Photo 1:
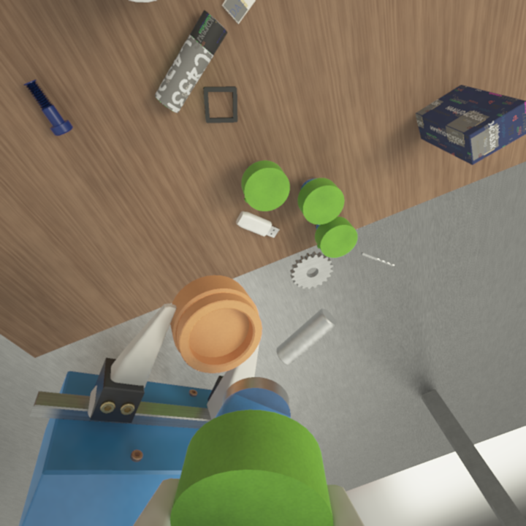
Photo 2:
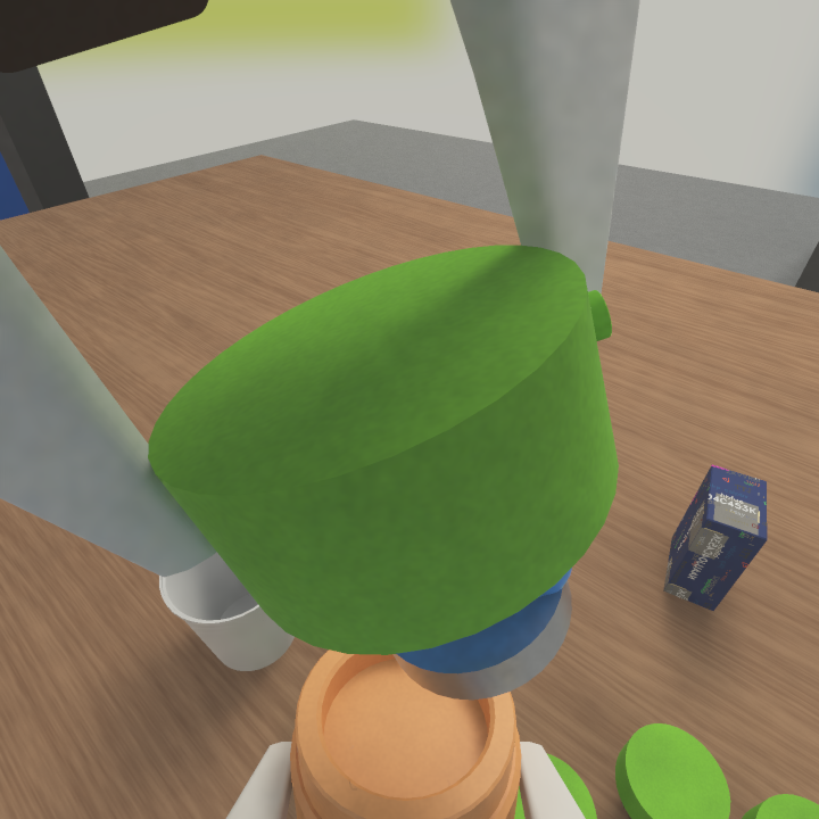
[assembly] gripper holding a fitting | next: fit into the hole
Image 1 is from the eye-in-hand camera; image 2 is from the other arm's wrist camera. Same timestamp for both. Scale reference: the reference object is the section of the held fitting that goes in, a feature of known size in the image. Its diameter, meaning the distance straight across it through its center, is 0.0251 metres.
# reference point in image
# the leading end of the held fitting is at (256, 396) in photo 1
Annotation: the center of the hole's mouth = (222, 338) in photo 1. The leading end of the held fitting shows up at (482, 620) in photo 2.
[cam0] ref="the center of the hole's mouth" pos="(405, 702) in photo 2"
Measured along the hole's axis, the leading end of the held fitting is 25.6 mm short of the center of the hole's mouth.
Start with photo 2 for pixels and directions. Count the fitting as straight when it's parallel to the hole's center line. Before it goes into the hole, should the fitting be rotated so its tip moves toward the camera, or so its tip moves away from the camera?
It should be rotated so its tip moves toward the camera.
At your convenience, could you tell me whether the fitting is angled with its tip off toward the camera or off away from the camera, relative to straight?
Away
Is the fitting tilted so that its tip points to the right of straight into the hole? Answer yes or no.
yes
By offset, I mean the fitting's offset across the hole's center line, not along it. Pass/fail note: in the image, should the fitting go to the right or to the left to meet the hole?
To the left
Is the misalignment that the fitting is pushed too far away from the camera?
No
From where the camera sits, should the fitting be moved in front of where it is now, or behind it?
behind
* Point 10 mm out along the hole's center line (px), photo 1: (228, 352)
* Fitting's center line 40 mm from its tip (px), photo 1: (252, 507)
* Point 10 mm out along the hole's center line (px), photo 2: (405, 660)
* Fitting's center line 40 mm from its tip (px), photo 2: (375, 380)
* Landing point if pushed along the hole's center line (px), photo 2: (473, 742)
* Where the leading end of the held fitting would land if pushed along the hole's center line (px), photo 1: (237, 355)
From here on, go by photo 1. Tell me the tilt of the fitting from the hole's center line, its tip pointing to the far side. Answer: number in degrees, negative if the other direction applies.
8.7
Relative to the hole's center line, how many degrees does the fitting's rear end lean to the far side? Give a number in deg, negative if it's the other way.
-8.7
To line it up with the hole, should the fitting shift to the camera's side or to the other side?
the camera's side
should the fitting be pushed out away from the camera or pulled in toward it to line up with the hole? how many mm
pulled in toward the camera, 12.3 mm
